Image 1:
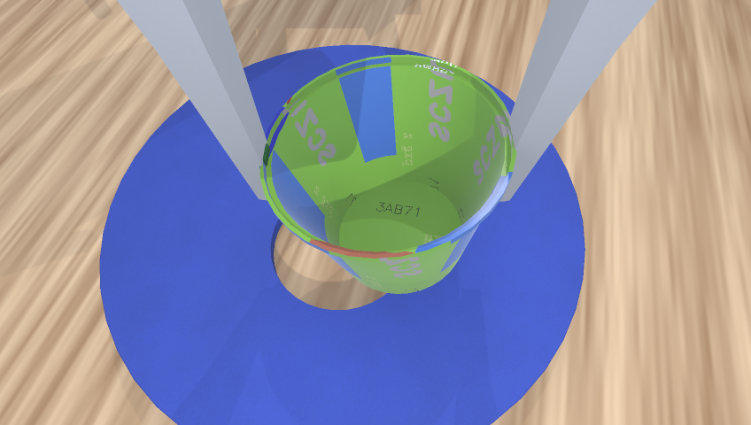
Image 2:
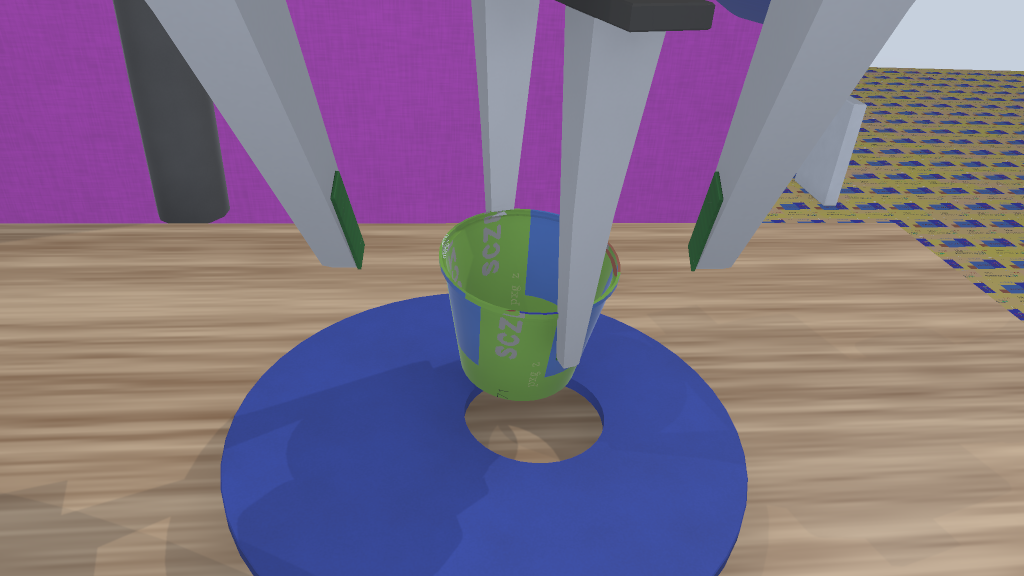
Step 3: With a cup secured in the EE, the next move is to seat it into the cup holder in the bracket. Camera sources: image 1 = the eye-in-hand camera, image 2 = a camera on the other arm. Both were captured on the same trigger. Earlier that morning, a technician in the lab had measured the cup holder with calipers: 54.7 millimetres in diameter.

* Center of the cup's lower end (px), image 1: (399, 232)
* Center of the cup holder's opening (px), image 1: (341, 240)
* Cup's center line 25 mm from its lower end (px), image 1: (393, 195)
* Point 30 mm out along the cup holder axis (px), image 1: (333, 200)
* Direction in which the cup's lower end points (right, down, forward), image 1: [0.13, 0.50, 0.85]
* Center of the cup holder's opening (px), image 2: (534, 412)
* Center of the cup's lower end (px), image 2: (517, 359)
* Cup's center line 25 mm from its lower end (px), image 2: (523, 312)
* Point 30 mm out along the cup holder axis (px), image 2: (539, 349)
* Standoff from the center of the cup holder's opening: 9.7 mm
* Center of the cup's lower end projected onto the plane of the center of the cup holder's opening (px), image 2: (516, 377)
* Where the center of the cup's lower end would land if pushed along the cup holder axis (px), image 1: (398, 244)
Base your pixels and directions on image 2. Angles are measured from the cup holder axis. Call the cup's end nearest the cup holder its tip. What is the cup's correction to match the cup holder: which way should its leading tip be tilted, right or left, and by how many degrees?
Right, 2.4 degrees
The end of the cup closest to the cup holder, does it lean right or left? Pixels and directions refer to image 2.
It leans left.
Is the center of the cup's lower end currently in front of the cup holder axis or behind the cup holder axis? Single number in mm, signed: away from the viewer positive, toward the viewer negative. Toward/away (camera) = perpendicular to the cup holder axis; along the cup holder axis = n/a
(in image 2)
20.7
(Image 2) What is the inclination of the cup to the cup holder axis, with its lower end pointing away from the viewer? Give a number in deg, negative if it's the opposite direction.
6.4
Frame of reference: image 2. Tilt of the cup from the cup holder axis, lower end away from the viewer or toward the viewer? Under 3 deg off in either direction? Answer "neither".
Away
